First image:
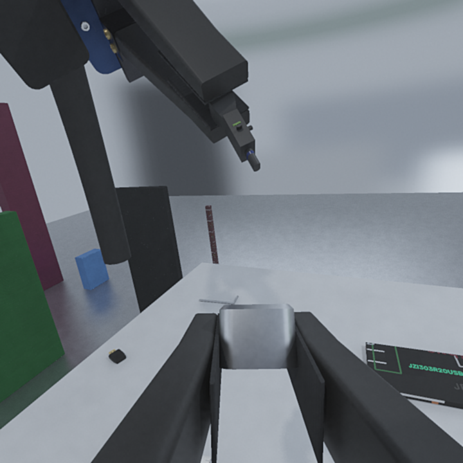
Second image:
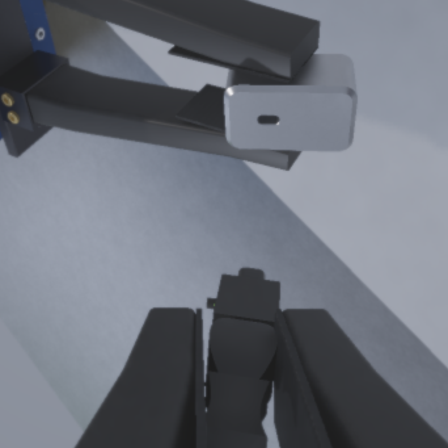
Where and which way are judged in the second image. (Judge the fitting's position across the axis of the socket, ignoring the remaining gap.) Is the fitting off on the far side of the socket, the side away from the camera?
Yes
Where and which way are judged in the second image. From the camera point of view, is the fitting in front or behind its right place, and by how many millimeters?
Behind, 3.2 mm
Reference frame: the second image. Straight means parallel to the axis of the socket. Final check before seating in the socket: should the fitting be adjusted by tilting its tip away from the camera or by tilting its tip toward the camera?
It should be adjusted by tilting its tip 25° toward the camera.
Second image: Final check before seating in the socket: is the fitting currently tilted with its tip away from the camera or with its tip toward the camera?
It is tilted with its tip 25° away from the camera.
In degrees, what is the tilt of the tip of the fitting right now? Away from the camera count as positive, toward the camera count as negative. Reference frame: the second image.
+25°
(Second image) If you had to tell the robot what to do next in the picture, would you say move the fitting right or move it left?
I'd say move it right.
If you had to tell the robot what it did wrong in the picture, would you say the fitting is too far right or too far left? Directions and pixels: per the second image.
I'd say it's too far left.
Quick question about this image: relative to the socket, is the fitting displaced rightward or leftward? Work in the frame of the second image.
It's displaced leftward.
